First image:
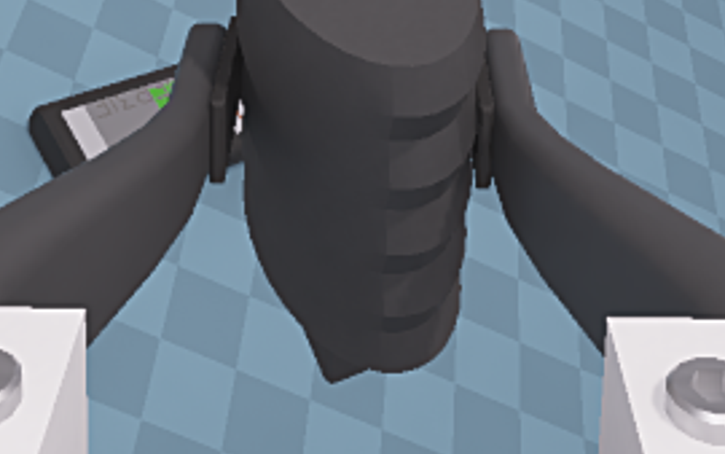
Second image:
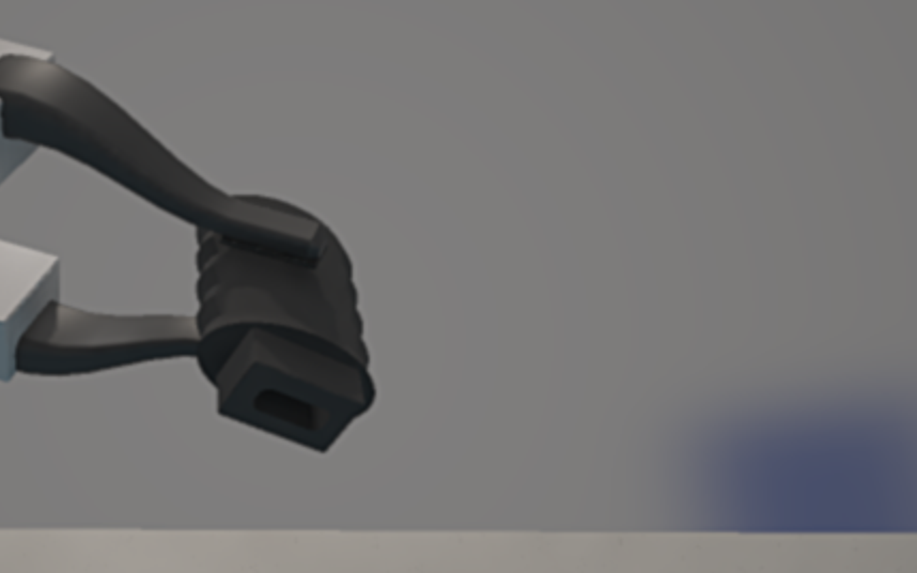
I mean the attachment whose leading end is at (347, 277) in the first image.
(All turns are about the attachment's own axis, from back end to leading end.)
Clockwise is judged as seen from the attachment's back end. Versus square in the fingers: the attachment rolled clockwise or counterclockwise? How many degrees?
Counterclockwise, 24°

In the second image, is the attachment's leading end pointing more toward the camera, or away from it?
Toward
